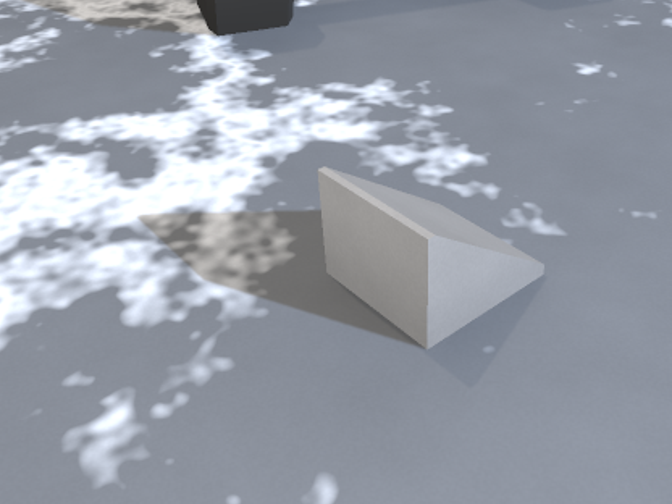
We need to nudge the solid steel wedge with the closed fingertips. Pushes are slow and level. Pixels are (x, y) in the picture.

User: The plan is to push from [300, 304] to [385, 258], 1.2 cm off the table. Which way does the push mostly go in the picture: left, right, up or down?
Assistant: right

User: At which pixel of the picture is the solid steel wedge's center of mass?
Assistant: [418, 248]

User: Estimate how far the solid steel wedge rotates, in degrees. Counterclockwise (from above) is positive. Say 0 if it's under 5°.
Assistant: 0
